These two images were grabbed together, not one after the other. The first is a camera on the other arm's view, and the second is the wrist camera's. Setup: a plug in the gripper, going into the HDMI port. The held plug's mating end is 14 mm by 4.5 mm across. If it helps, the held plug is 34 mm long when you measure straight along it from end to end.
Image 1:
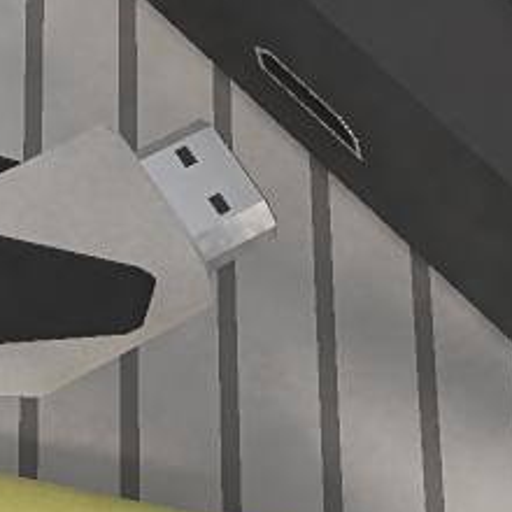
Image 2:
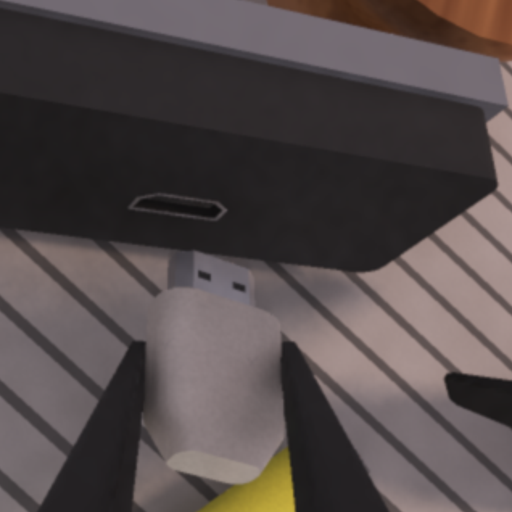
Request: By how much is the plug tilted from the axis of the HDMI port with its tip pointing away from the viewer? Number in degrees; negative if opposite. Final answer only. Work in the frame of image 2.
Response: +12
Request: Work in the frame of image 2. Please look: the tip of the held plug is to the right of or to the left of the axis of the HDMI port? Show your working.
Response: Tip at (214, 265), HDMI port at (180, 206)
Gap along the axis ≈ 11.5 mm
Pushed straight in, it lands at (208, 199)
Its miss has a component of 28.7 px to the right
Scale that way ≈ 6.23 px/mm
Offset = 28.7 / 6.23 = 4.6 mm
=> right
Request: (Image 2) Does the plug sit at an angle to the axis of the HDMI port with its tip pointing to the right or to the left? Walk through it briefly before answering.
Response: Tip at (214, 265)
30 mm back along its center line: (214, 440)
If it were straight, that would be at (230, 454)
The difference has a component of 15.3 px to the left
At about 6.99 px/mm, that's 15.3 / 6.99 = 2.2 mm
Its back end leans asin(2.2 / 30) = 4° that way, so its tip points to the right
=> right
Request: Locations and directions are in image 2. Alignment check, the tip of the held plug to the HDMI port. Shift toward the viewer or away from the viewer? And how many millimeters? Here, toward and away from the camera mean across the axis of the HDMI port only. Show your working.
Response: Image 2: tip at (214, 265), HDMI port at (180, 206)
Image 1: tip at (240, 172), HDMI port at (306, 97)
Let g be the gap along the axis, d the offset away from image 2's camera, and s the offset to the right in image 2
s ≈ 4.6 mm
In image 2 it looks 9.6 mm out along the axis: 0.9 g + 0.44 d - 0.01 s = 9.6
In image 1 it looks 1.4 mm across the axis (down is positive): 0.82 d + 0.57 s = 1.4
Solving: g = 11.4 mm, d = -1.5 mm
=> away, 1.5 mm
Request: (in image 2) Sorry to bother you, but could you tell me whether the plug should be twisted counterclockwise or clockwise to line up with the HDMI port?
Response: Counterclockwise
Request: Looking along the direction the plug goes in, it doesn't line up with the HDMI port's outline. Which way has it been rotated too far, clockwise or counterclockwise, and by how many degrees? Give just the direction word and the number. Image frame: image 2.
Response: clockwise 4
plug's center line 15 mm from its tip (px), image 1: (107, 240)
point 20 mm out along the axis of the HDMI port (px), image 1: (161, 219)
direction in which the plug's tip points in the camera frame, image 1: [0.79, -0.50, 0.34]
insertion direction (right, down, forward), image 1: [0.70, -0.67, 0.24]
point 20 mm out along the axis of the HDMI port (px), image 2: (189, 322)
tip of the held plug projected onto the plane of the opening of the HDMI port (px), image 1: (324, 101)
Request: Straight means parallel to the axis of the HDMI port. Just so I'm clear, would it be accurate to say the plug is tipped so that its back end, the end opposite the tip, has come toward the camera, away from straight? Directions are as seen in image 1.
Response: Yes
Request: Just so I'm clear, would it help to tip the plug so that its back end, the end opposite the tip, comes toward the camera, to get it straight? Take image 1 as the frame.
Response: No
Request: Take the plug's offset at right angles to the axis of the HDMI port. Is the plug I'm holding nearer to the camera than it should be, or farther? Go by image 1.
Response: It's nearer than it should be.
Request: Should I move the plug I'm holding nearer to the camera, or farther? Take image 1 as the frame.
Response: I should move it farther.
